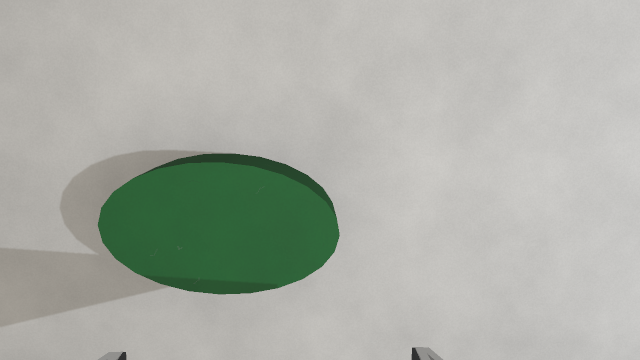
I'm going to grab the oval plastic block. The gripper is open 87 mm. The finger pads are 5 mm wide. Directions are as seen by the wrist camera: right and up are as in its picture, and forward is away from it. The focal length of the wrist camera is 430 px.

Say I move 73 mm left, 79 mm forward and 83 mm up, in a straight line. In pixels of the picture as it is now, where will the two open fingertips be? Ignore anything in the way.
(50, 121) and (230, 121)

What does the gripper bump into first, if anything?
The oval plastic block
